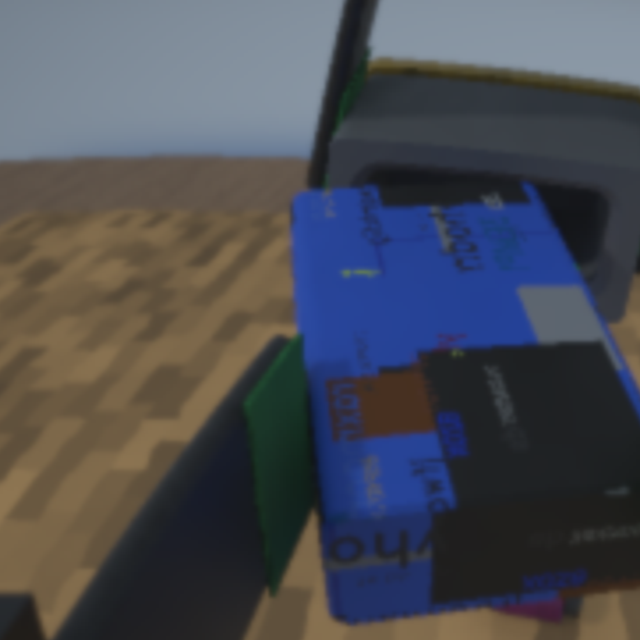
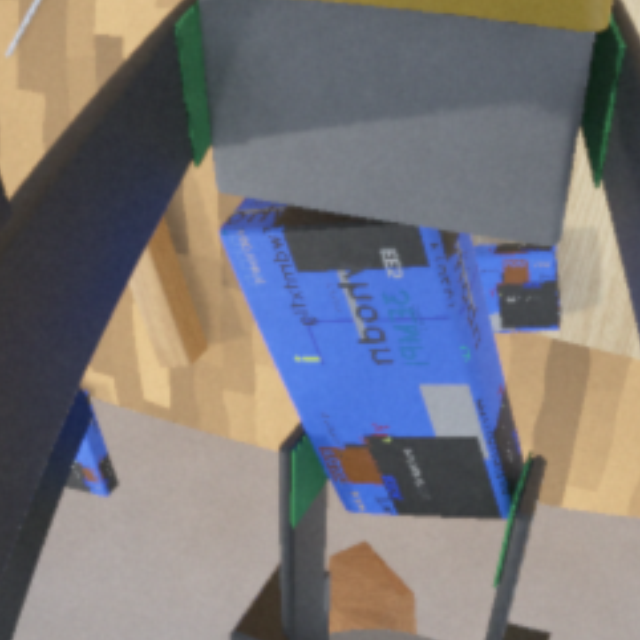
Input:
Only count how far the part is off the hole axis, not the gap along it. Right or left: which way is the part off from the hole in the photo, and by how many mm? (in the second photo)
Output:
Left, 10.9 mm
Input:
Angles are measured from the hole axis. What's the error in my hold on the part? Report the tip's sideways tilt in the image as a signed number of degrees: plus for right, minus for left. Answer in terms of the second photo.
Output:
-14.5°
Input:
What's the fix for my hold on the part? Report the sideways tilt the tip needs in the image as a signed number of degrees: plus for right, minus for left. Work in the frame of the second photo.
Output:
14.5°
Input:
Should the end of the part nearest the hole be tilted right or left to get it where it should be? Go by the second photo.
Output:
right
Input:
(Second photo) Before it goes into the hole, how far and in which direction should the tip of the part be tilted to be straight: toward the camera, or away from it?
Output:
5.8° toward the camera
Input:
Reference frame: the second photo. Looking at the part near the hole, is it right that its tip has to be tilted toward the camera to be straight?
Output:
Yes
